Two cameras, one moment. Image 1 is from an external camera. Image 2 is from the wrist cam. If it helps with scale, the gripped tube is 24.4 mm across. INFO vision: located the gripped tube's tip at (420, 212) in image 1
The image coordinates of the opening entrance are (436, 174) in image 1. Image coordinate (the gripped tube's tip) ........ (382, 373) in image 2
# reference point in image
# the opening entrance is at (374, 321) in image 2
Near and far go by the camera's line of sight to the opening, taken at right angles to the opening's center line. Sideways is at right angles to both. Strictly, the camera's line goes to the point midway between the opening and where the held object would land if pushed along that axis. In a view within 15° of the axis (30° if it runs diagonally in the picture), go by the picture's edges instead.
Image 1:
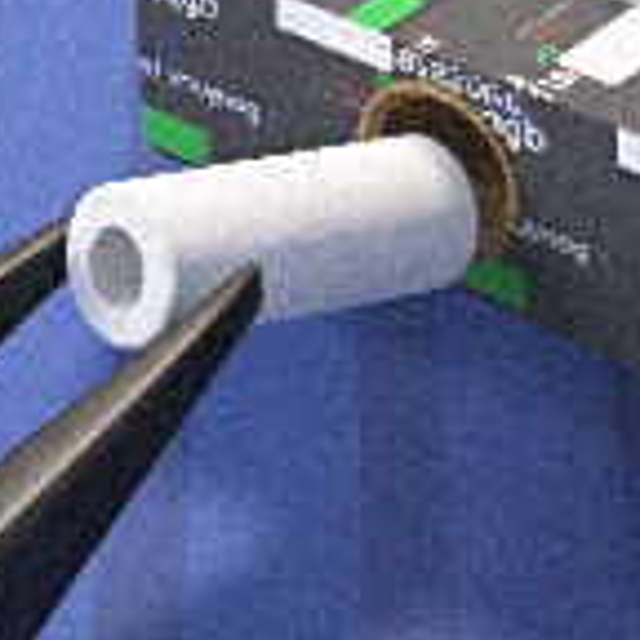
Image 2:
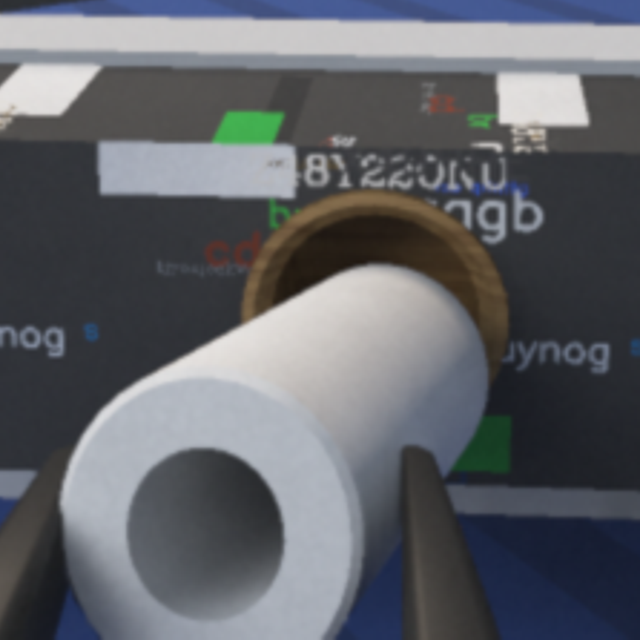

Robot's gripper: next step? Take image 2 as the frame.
Tilt the gripped tube's back end 11.1° right and 14.9° away from the camera, pivoting on its tip. Move the gripped tube 1.8 mm left and 3.5 mm toward the camera. Then push it straight in.
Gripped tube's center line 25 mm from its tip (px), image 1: (303, 233)
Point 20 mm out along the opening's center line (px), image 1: (356, 229)
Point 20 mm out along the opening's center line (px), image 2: (361, 405)
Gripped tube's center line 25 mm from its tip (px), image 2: (328, 422)
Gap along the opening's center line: 5.7 mm
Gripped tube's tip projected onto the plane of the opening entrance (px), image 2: (385, 350)
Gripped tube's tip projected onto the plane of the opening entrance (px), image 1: (443, 196)

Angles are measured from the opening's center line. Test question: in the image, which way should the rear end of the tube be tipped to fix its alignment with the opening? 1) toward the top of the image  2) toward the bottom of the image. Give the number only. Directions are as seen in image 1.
2

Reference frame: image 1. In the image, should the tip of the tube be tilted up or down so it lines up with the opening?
up
